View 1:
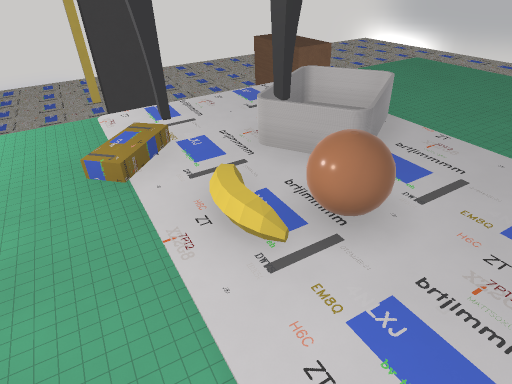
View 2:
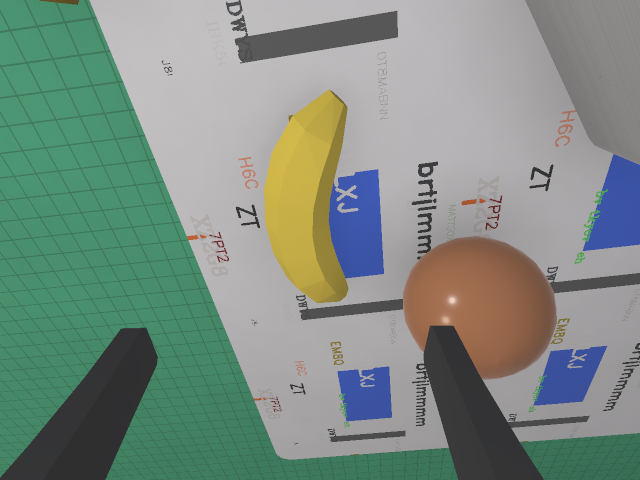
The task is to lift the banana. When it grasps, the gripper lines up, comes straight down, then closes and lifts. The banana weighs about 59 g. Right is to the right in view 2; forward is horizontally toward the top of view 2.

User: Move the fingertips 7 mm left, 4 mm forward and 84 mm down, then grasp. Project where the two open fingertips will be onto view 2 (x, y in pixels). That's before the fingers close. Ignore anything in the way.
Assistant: (204, 209) and (369, 208)

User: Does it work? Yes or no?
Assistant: Yes
